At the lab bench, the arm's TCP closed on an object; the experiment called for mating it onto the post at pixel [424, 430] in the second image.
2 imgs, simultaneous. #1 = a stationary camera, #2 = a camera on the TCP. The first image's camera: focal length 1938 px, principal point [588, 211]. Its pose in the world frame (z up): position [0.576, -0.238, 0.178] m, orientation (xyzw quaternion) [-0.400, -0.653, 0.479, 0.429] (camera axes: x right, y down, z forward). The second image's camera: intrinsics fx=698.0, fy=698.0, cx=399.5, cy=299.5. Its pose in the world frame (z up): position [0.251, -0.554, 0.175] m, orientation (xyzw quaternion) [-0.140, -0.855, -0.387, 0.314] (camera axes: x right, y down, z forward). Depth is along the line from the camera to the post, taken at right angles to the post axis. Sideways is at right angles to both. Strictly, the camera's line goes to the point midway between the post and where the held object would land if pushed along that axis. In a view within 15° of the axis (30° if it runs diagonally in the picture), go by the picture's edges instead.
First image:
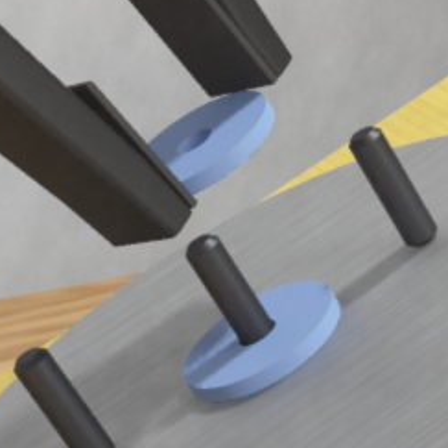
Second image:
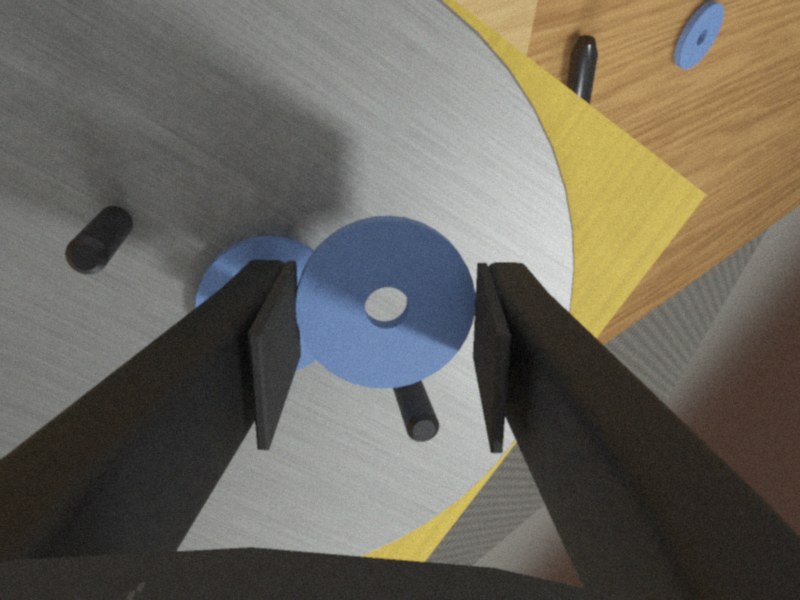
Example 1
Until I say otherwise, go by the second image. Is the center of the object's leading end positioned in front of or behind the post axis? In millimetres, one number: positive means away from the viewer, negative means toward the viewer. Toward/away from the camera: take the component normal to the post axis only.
-38.1
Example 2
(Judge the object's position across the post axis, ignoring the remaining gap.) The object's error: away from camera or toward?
Toward the camera.
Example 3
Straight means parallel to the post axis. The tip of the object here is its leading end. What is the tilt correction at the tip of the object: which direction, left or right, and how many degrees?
Left, 3°
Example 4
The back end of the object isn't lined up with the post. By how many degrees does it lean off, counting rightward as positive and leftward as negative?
-3°
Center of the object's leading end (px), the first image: [204, 155]
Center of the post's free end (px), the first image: [361, 133]
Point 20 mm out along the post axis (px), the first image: [317, 56]
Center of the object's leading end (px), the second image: [385, 300]
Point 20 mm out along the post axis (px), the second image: [441, 479]
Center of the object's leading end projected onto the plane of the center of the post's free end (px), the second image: [380, 289]
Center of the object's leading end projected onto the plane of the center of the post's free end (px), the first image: [220, 181]
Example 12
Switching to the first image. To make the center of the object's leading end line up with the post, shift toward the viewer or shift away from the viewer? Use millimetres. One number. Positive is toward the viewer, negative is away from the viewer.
20.6
